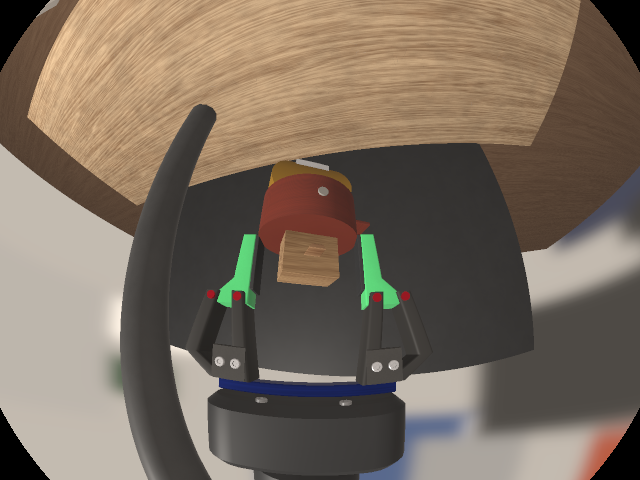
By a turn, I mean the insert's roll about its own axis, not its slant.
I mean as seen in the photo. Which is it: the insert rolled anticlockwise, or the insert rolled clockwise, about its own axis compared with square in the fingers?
Clockwise
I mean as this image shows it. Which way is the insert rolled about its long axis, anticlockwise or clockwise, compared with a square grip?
Clockwise
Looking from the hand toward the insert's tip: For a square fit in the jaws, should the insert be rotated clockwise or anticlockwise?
Anticlockwise
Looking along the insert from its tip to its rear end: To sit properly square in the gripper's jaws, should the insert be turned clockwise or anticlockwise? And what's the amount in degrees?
Clockwise, 18.1°
